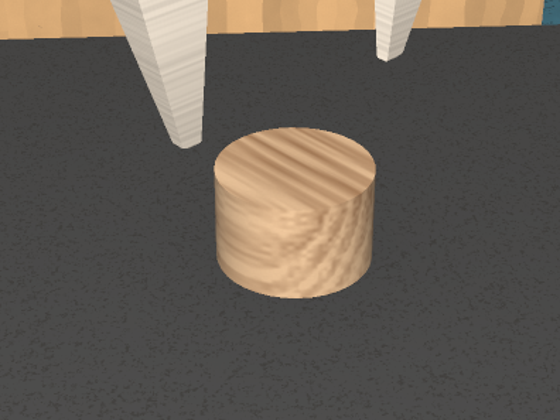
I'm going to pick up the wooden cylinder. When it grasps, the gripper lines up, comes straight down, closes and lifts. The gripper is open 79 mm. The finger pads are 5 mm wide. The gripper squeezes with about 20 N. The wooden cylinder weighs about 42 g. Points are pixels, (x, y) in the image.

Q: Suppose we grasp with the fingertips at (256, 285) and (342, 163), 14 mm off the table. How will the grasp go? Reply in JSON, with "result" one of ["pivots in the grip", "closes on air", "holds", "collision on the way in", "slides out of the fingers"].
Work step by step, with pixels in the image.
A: Way in: clear.
The fingers overlap it by 19 mm from their tips.
Width at the pads: 51 mm
Once gripped, the pads press on it head-on.
Weight: about 42 g
Center of mass: (294, 210), 3 mm horizontally from the middle of where it's gripped
The pads can hold that.
Answer: {"result": "holds"}
